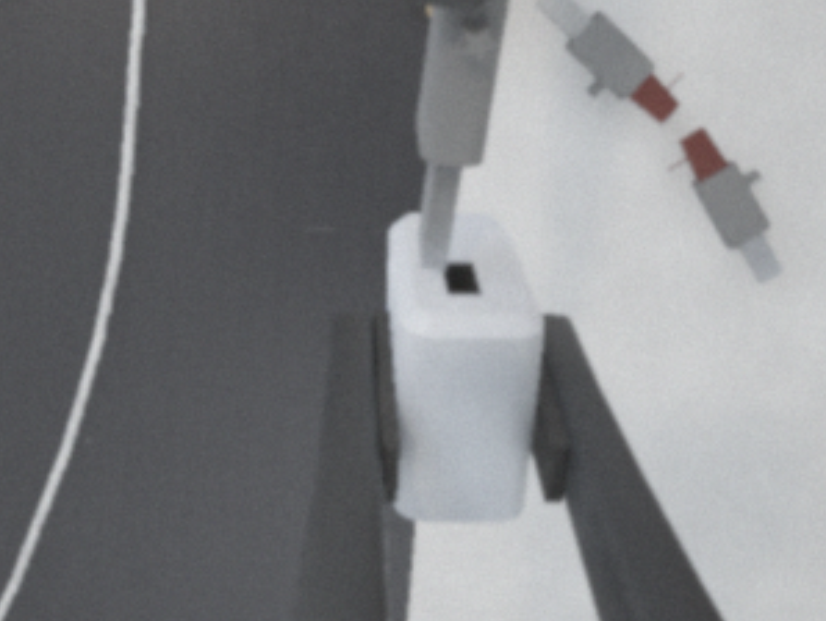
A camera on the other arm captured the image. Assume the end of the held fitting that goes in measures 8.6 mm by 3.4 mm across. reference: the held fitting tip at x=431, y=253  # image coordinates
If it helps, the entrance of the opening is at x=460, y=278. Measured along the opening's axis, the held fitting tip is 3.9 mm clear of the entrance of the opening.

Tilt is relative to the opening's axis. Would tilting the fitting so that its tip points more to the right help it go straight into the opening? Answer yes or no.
yes
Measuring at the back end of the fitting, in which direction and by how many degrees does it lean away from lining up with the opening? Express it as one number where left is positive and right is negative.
-5°
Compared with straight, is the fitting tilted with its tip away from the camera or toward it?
It's tilted with its tip away from the camera.
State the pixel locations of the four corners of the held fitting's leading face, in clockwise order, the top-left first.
x=417, y=237, x=441, y=240, x=445, y=270, x=420, y=268
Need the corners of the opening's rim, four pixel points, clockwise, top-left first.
x=440, y=262, x=472, y=262, x=482, y=295, x=447, y=295
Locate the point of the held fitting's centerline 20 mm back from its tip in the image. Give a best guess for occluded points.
x=452, y=116
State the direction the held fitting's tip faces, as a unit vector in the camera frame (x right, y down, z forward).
[-0.09, 0.89, 0.45]
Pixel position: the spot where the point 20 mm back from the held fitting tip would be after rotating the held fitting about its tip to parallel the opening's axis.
x=438, y=112
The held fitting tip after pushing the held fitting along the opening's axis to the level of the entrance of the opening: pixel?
x=429, y=279
